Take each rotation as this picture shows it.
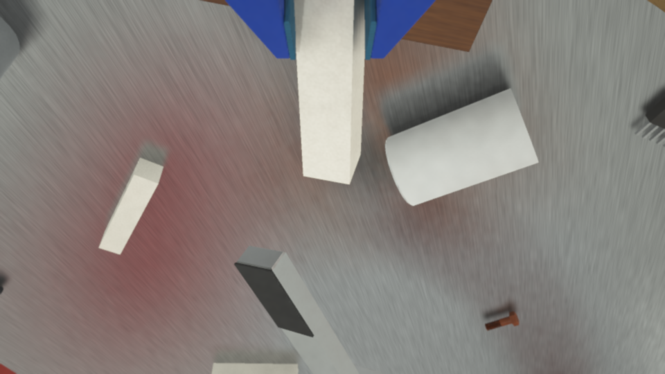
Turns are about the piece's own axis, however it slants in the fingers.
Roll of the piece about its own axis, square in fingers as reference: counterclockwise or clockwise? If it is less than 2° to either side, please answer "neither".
clockwise
